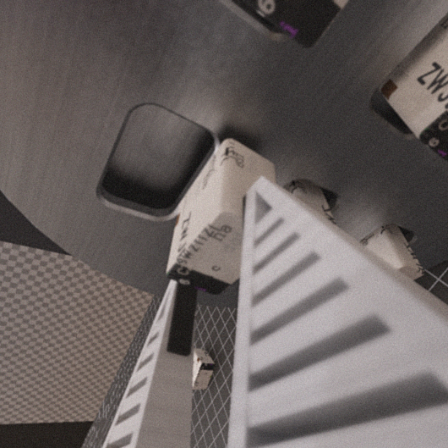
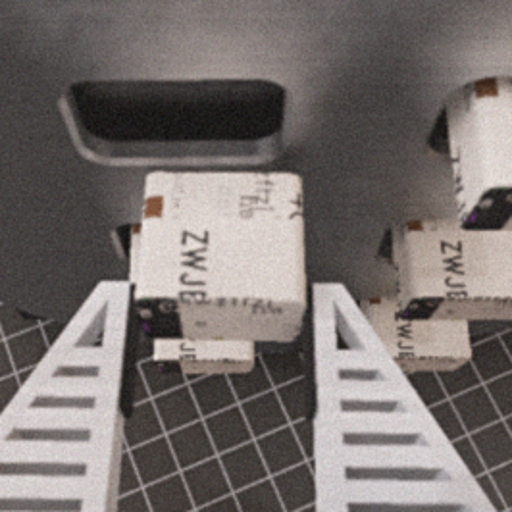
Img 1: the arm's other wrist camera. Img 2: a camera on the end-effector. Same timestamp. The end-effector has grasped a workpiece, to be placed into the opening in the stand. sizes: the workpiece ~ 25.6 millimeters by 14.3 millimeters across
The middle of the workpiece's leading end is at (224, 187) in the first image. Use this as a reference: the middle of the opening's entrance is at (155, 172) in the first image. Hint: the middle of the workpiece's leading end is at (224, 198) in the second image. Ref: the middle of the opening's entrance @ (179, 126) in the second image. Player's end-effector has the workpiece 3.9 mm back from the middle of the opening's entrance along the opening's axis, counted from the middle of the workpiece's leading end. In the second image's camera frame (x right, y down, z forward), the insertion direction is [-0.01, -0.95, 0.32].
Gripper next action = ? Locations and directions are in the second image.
Tilt the workpiece's back end 9.2° farther from the camera, pivoting on its leading end. Move the workpiece 7 mm left and 16 mm closer to the camera. Then slide it straight in.
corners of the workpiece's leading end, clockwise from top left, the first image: (227, 134), (277, 165), (221, 226), (177, 206)
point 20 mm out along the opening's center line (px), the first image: (154, 233)
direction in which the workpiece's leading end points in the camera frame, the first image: [0.01, -0.75, 0.66]
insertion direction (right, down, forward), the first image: [-0.13, -0.79, 0.60]
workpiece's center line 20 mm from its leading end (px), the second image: (221, 300)
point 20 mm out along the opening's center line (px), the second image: (177, 246)
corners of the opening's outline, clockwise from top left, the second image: (57, 85), (289, 82), (281, 161), (87, 163)
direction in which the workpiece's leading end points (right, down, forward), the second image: [0.01, -0.89, 0.46]
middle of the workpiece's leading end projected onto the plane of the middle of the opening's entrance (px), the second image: (224, 178)
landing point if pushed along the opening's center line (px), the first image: (222, 177)
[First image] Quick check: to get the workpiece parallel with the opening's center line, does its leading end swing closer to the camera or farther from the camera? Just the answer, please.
closer
